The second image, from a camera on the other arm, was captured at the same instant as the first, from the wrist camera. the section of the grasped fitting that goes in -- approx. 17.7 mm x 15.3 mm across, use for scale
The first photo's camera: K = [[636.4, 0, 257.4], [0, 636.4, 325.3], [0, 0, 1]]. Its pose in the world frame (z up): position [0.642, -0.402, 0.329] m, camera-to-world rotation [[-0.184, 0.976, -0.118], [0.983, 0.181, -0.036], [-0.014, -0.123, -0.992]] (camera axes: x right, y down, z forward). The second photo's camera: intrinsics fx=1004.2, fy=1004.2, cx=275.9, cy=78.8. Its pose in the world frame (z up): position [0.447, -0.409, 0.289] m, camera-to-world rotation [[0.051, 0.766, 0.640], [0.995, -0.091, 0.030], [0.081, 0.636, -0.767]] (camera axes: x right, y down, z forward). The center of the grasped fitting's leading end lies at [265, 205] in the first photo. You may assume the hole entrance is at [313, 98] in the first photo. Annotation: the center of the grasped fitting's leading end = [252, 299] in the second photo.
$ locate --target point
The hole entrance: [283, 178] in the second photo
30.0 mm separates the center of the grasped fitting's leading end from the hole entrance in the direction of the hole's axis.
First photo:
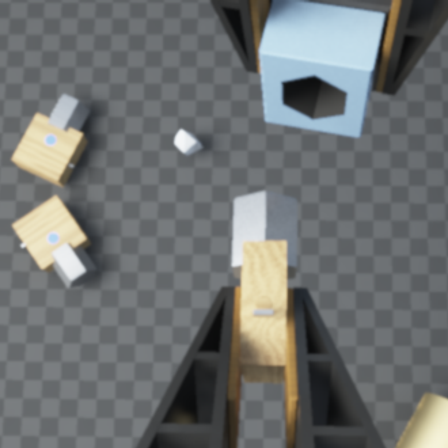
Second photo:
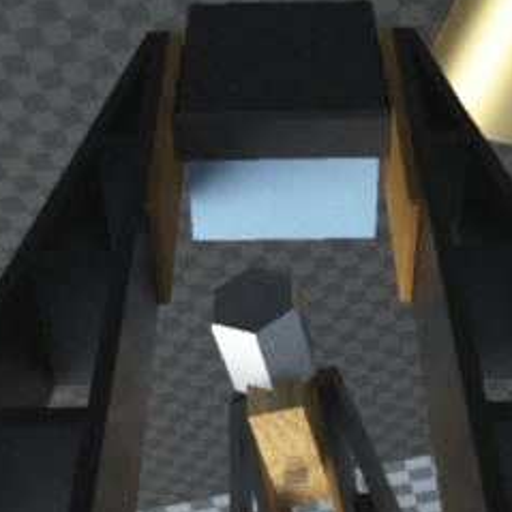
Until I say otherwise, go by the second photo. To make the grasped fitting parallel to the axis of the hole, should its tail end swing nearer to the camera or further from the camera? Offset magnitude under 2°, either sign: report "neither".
neither
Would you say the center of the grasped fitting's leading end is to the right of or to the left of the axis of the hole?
left
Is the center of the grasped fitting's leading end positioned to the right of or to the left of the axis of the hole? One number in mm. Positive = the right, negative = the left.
-5.8
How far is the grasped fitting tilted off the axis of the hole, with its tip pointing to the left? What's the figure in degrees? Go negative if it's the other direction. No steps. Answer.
12
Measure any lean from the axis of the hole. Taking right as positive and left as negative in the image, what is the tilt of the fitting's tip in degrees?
-12°
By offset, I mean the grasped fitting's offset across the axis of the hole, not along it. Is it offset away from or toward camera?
Away
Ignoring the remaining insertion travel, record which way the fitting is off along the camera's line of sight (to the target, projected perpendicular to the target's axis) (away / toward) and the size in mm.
Away, 3.1 mm
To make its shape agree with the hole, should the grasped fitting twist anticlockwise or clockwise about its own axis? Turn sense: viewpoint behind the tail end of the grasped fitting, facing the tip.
anticlockwise
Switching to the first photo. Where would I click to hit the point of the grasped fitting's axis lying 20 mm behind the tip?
[264, 281]
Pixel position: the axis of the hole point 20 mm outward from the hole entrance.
[297, 168]
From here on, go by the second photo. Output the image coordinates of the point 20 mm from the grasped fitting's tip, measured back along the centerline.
[277, 371]
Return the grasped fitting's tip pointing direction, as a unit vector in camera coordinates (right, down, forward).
[-0.22, -0.81, -0.55]
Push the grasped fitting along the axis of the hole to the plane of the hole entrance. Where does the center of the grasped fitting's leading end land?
[247, 167]
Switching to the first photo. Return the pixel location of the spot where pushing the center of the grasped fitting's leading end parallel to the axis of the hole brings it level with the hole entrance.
[291, 101]
